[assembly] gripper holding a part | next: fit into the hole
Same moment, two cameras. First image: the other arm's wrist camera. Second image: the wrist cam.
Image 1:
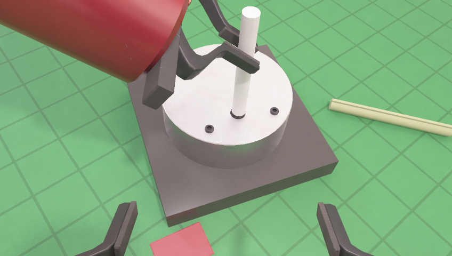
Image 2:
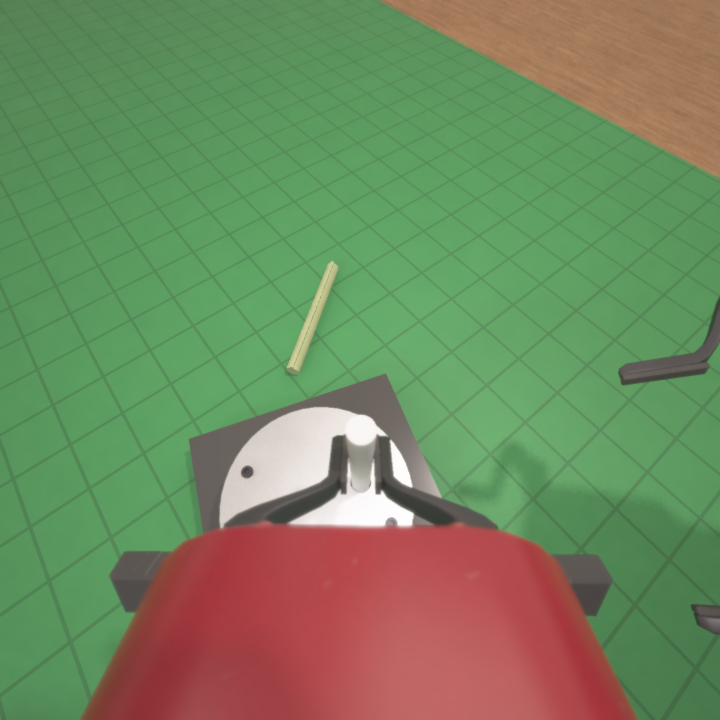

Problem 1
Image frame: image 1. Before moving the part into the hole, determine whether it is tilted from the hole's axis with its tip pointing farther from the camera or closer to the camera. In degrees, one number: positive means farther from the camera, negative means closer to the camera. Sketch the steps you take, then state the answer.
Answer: Tip at (238, 110)
50 mm back along its center line: (247, 38)
If it were straight, that would be at (247, 39)
The difference has a component of 0.7 px farther from the camera
At about 1.57 px/mm, that's 0.7 / 1.57 = 0.4 mm
Its top leans asin(0.4 / 50) = 0° that way
Final answer: 0
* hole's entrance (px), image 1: (237, 112)
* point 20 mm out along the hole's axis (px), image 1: (240, 88)
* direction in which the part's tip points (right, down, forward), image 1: [-0.05, 0.58, 0.81]
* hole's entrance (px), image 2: (360, 482)
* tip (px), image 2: (360, 480)
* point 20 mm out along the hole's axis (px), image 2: (361, 471)
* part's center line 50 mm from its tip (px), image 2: (361, 445)
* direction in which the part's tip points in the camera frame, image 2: [0.00, 0.48, 0.88]
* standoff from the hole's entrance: 2.1 mm
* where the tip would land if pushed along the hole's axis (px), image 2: (360, 481)
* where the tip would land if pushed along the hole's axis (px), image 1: (238, 113)
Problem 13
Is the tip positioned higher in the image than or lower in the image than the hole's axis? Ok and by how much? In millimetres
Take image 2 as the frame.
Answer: higher, 0.3 mm
